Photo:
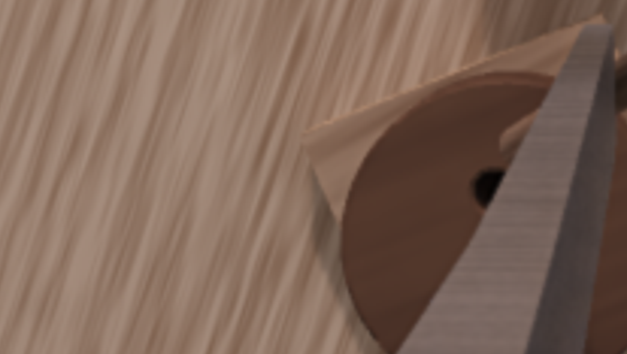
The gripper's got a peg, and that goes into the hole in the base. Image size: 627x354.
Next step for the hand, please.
Swing the peg's back end 21.9 degrees to the left and 17.9 degrees toward the bottom of the picture, pivoting on its tip. Shift the peg 3.8 mm to the left and 7.1 mm toward the bottom of the picture. Then guide it straight in.

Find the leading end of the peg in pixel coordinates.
(518, 146)

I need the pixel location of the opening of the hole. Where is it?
(494, 191)

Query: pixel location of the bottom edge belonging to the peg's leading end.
(521, 166)

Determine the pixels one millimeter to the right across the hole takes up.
7.0

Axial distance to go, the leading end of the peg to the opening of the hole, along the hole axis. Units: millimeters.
Can't tell exactly from nearly end-on: about 0 to 10 mm. A side view would help.

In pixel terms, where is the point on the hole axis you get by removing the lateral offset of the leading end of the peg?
(492, 196)

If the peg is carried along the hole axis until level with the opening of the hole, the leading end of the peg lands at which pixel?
(520, 142)
